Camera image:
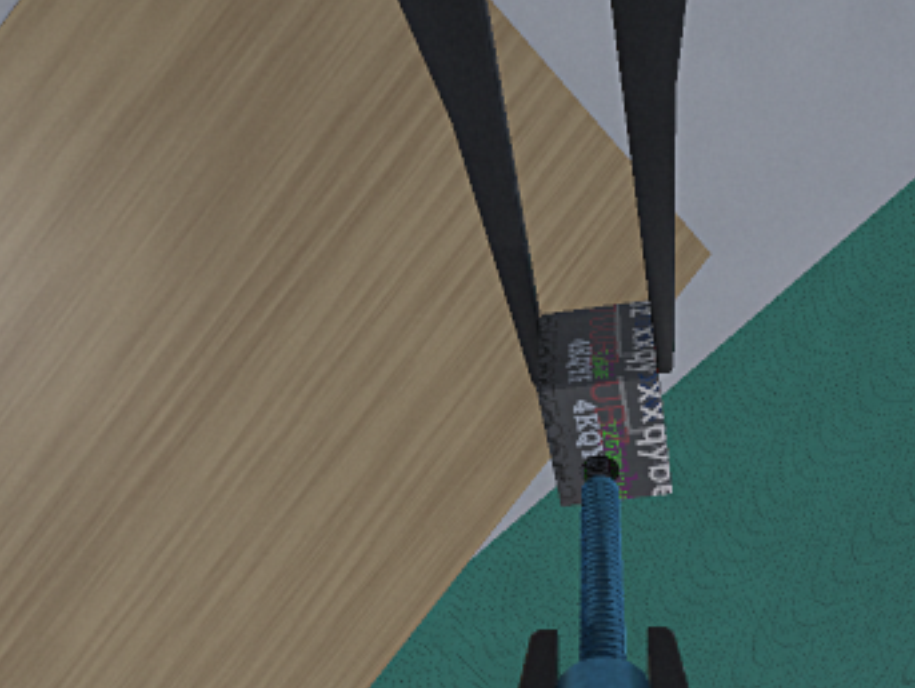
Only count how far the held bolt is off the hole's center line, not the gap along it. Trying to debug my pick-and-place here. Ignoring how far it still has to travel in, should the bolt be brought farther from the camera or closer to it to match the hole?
Farther
